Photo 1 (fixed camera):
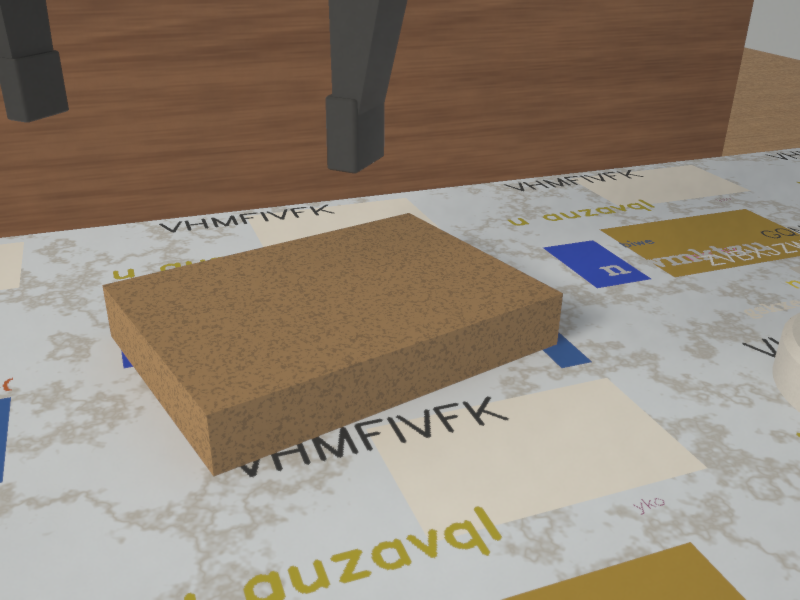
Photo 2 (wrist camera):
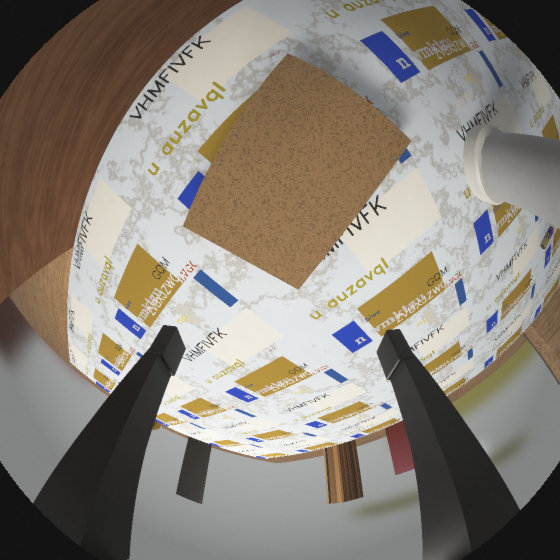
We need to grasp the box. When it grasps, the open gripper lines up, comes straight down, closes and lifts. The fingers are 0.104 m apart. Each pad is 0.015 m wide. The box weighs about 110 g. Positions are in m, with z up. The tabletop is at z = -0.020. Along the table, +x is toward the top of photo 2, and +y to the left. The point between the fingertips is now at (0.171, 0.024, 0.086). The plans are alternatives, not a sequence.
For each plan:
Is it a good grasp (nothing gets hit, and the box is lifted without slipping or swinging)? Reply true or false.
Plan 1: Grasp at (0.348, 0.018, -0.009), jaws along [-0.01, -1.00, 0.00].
false
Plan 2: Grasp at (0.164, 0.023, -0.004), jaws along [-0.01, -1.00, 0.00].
false
